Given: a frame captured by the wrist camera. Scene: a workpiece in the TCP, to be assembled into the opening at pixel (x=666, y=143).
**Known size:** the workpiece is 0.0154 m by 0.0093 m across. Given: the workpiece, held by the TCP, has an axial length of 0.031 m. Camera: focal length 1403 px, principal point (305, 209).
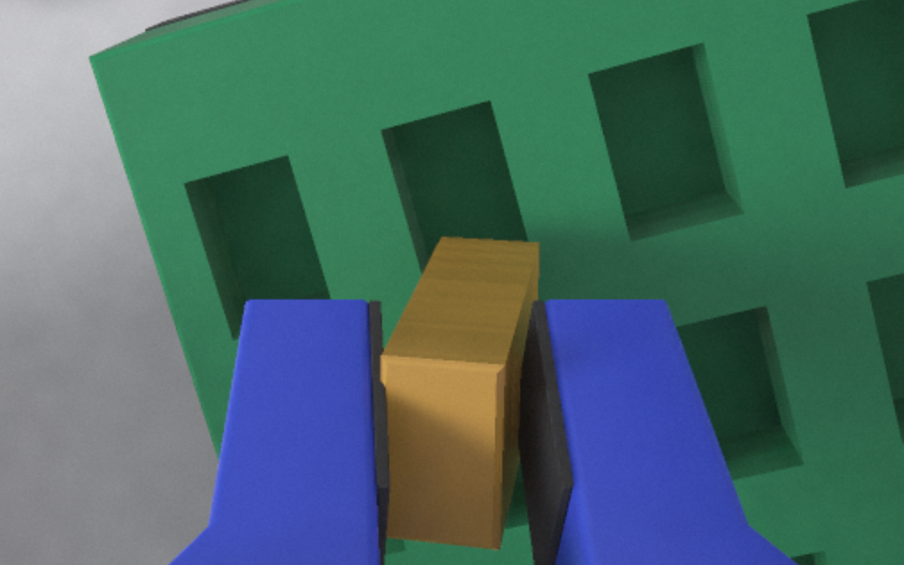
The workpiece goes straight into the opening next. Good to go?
Not yet. Tilt the workpiece's rear end 7° right and 3° up in the image, pivoting on its tip. Roll it 16° counterclockwise, as seen from its rear end. Shift the workpiece 16.5 mm right and 16.1 mm up in the image. Then push it straight in.
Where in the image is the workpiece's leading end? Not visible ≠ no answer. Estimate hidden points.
(489, 313)
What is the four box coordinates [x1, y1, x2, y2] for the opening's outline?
[587, 42, 744, 241]
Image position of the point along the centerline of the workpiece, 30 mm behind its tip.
(442, 449)
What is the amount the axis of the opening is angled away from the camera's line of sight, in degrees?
13°
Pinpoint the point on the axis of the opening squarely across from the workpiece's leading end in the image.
(673, 153)
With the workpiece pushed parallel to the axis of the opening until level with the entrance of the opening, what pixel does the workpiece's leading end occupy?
(488, 298)
